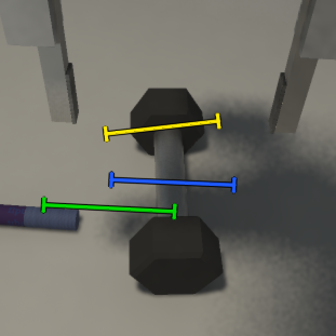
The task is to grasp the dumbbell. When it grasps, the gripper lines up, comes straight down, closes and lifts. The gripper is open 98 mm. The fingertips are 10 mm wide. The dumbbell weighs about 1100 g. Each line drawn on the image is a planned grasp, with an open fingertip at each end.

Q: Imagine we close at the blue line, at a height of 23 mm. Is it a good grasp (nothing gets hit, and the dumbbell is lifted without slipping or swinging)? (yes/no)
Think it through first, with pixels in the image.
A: Open fingertips: (111, 179) and (234, 185)
Way in: clear.
The fingers overlap it by 17 mm from their tips.
Width at the pads: 24 mm
Once gripped, the pads press on it head-on.
Weight: about 1100 g
Center of mass: (170, 181), 4 mm horizontally from the middle of where it's gripped
The pads can hold that.
Answer: yes
